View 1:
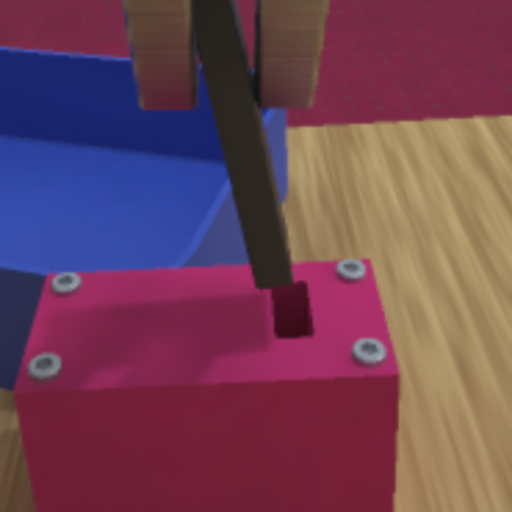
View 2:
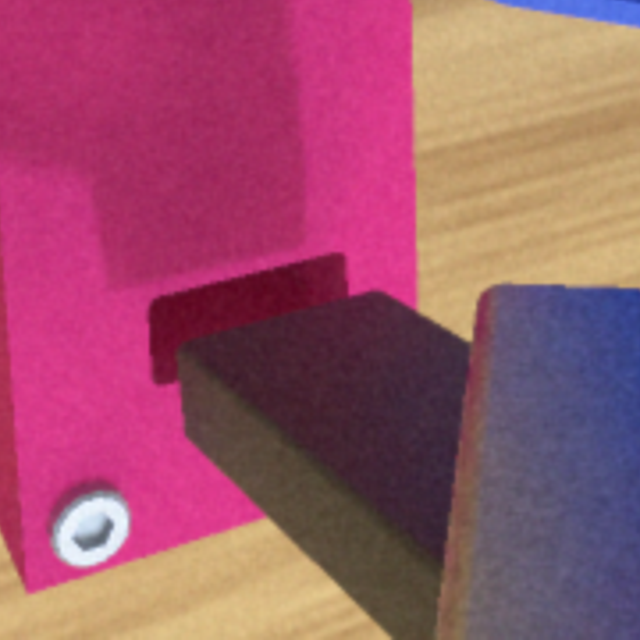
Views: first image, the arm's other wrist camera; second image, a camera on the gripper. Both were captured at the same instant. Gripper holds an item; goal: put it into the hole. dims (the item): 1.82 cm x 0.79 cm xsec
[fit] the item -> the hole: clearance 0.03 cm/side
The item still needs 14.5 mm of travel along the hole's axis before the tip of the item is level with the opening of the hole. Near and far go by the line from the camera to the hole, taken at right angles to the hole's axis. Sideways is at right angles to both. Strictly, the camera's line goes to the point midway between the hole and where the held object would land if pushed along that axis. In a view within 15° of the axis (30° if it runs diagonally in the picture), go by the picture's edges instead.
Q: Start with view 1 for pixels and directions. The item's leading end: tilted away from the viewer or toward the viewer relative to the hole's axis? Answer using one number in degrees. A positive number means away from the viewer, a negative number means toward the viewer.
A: -1
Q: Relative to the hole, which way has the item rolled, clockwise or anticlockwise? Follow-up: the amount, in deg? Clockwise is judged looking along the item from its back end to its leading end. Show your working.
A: Across its leading end, its midline runs from (259, 266) to (287, 261)
Matched to the hole, that would run from (259, 266) to (287, 261)
So it's rolled about 0°
Answer: 0°
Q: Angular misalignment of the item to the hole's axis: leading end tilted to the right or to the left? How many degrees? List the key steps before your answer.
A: Leading end at (273, 264)
50 mm back along its center line: (224, 54)
If it were straight, that would be at (267, 51)
The difference has a component of 42.5 px to the left
At about 5.21 px/mm, that's 42.5 / 5.21 = 8.2 mm
Its back end leans asin(8.2 / 50) = 9° that way, so its leading end points to the right
Answer: 9° right
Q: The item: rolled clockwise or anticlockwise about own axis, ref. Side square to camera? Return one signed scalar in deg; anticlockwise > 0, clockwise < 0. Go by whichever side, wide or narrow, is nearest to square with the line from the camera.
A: -5
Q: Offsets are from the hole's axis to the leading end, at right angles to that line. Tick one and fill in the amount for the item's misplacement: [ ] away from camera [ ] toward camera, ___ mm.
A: Toward camera, 2.8 mm
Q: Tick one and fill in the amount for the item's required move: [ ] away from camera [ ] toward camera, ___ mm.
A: Away from camera, 2.8 mm
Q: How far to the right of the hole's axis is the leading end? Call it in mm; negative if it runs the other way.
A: -3.7
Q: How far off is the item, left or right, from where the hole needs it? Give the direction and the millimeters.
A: 3.7 mm left
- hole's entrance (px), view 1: (291, 308)
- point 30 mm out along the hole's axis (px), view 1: (289, 195)
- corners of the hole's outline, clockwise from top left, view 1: (270, 282), (306, 280), (315, 337), (275, 339)
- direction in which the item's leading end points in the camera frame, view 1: [0.20, 0.90, 0.38]
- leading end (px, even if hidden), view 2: (282, 358)
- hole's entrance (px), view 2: (251, 317)
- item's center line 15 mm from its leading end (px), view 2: (359, 416)
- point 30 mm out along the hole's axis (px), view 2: (393, 488)
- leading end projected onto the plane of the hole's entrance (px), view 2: (221, 284)
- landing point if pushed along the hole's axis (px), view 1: (275, 317)
